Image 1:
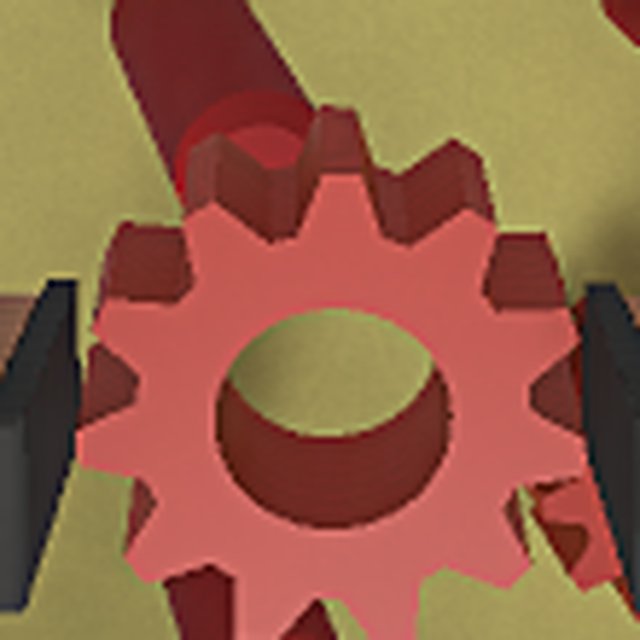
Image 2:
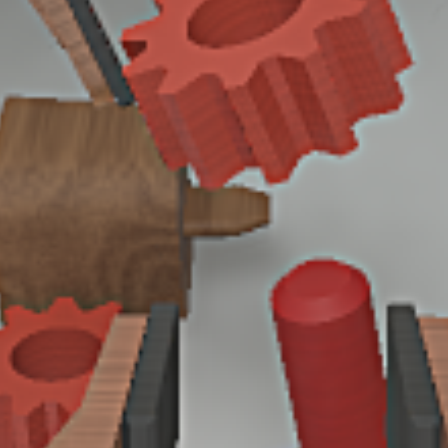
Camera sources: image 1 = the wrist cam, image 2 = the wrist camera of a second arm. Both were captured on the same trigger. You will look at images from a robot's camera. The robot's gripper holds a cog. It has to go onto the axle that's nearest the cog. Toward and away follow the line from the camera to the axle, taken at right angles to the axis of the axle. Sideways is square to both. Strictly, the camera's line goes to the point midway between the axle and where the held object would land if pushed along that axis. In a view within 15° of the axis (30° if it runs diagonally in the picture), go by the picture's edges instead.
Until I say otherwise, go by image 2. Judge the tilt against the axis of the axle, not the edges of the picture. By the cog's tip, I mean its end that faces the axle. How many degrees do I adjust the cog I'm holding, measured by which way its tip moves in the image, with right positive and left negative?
-11°
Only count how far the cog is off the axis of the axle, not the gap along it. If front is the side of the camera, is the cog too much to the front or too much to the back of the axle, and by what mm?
Too much to the front, 1.6 mm.
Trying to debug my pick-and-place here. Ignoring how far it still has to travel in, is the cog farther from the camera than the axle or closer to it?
Closer
